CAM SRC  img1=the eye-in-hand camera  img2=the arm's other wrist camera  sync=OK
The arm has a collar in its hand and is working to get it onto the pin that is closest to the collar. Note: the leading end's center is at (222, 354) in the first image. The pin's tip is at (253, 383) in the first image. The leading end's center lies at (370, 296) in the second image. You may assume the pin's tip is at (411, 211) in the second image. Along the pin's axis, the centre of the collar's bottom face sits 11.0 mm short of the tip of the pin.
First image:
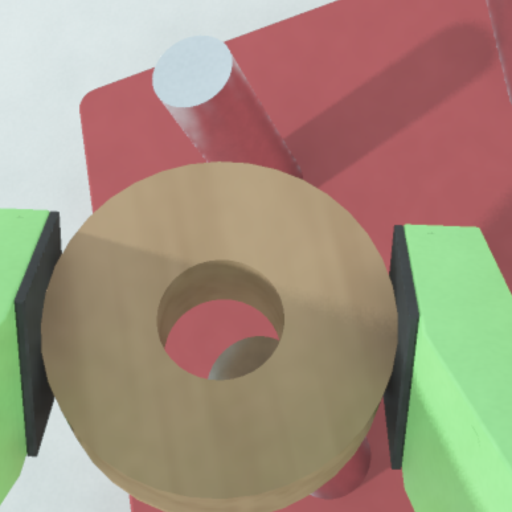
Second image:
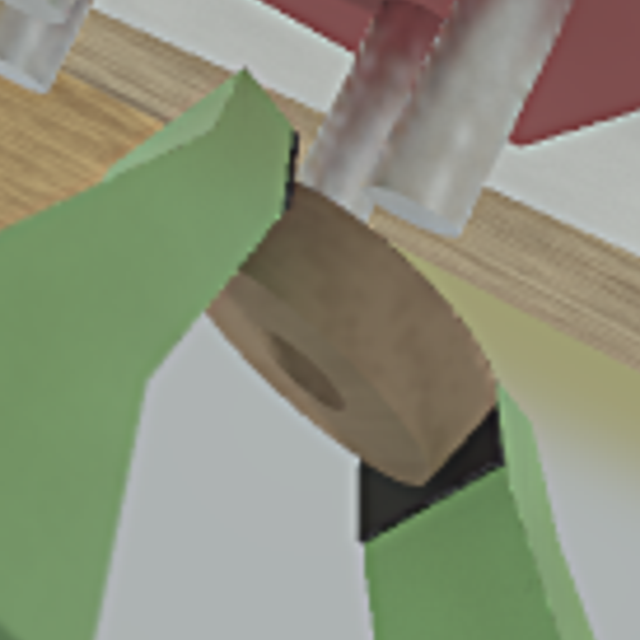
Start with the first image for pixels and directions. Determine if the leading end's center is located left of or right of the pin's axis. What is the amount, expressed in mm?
0 mm

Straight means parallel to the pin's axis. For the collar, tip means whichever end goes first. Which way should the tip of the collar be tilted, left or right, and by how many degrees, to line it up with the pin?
Right, 19 degrees

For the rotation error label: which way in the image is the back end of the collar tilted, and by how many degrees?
Right, 19°
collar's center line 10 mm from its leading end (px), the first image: (221, 325)
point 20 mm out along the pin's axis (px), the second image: (336, 365)
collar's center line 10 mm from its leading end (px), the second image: (313, 357)
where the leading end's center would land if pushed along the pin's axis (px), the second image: (411, 212)
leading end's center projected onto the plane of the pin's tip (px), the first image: (252, 382)
